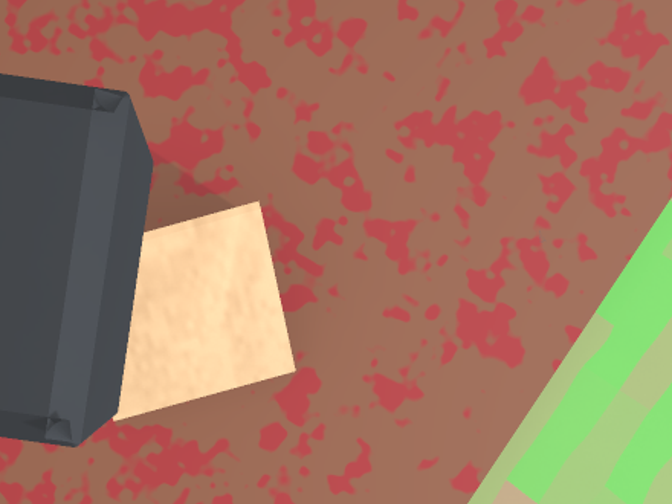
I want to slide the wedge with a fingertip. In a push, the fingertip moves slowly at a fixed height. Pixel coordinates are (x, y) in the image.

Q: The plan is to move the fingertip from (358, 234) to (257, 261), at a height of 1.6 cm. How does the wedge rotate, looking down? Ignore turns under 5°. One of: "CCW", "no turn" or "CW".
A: no turn
